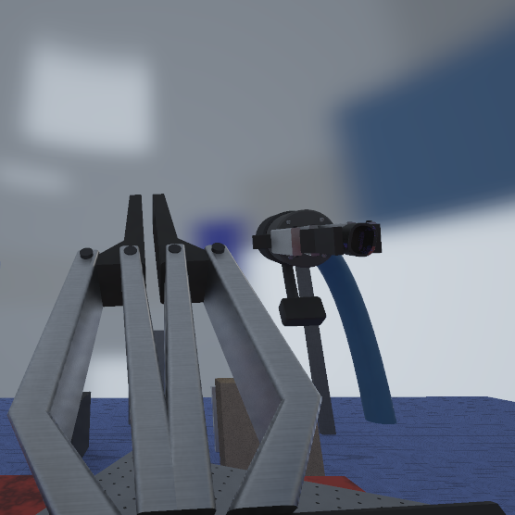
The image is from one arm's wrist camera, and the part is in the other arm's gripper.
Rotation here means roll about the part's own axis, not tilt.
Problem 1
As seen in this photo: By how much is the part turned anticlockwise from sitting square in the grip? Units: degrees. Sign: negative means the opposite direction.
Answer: -12.0
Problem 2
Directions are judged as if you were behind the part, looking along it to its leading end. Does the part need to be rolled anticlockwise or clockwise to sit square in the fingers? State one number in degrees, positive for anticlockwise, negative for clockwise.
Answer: -12.0
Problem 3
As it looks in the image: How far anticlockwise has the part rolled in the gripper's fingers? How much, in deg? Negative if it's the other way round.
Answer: -12.0
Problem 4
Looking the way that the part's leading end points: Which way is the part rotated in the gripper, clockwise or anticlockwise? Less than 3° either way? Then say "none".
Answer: Anticlockwise
